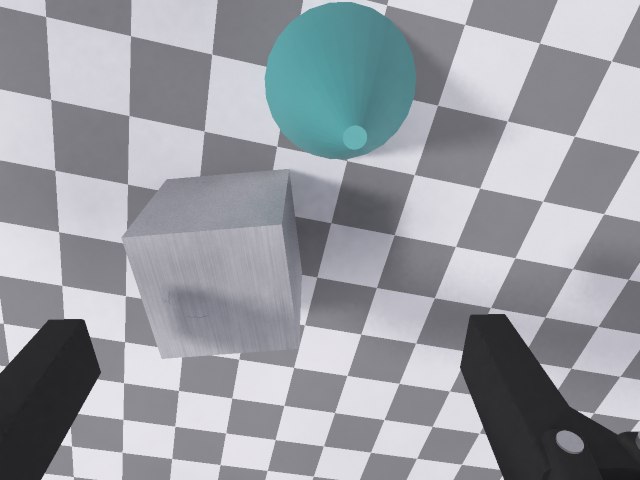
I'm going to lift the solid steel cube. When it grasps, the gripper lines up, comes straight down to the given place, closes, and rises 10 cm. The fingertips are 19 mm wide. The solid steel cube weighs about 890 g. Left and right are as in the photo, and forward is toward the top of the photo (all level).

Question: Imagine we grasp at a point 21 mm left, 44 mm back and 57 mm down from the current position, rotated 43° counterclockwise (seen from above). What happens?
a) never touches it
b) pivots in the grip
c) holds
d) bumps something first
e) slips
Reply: e
